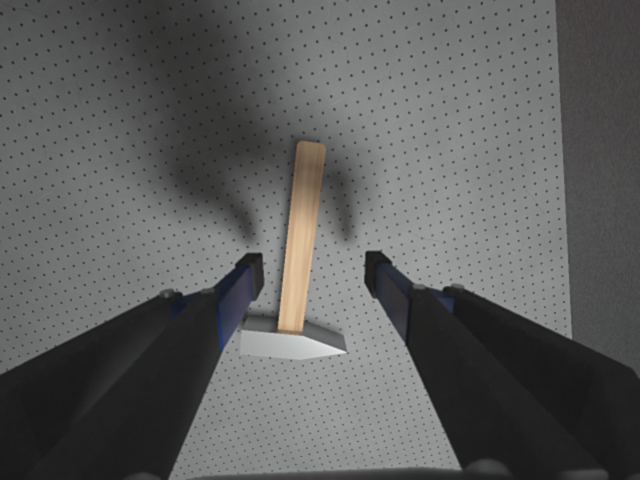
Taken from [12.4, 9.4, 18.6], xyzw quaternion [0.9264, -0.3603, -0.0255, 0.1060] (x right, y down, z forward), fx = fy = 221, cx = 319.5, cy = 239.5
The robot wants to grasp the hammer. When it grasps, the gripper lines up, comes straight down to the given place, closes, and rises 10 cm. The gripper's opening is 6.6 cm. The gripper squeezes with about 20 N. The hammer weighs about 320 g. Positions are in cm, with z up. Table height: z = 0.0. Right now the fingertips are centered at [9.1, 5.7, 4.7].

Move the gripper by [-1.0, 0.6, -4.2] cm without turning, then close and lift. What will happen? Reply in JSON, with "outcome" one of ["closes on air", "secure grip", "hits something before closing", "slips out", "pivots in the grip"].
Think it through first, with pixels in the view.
Open fingertips: [261, 255] and [339, 254]
Their height above the table: 0.6 cm
Way in: clear.
The fingers overlap it by 1.2 cm from their tips.
Width at the pads: 2.3 cm
Once gripped, the pads press on it head-on.
Weight: about 320 g
Center of mass: [287, 328], 6.7 cm horizontally from the middle of where it's gripped
The pads can hold that.
Answer: {"outcome": "secure grip"}
